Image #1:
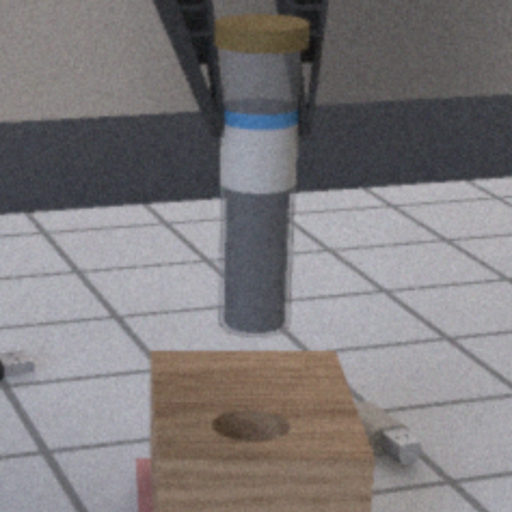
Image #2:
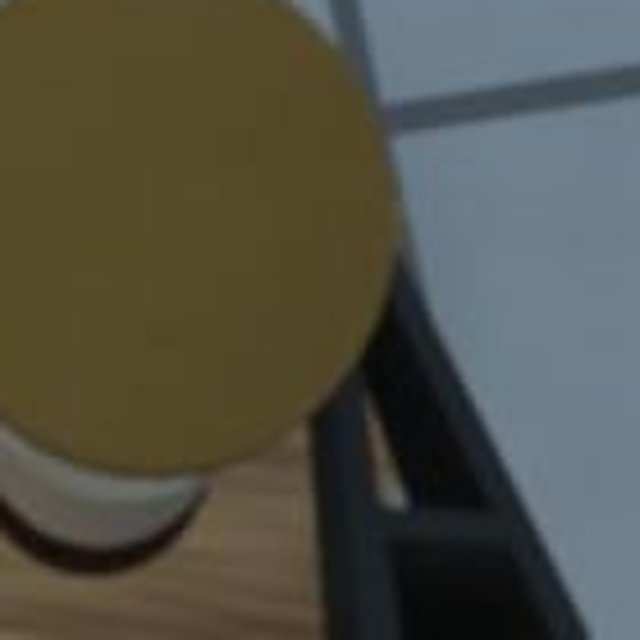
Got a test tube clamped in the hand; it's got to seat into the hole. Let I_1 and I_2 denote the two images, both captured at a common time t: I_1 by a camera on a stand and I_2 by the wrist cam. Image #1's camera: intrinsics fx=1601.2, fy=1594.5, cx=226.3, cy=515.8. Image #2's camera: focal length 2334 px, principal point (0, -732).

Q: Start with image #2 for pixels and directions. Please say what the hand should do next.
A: It's lined up and straight, so guide it straight in.
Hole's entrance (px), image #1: (251, 425)
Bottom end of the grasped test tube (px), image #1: (254, 326)
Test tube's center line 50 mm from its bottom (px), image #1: (258, 142)
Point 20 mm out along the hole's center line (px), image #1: (253, 358)
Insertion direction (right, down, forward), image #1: [-0.03, 0.89, 0.45]
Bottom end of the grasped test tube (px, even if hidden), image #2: (97, 402)
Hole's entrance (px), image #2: (91, 434)
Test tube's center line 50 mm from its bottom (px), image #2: (124, 297)
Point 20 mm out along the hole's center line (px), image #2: (95, 406)
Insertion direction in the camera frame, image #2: [0.01, 0.53, 0.84]
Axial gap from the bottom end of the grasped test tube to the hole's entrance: 29 mm
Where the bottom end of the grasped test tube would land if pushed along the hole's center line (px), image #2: (90, 444)
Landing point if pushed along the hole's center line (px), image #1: (250, 424)
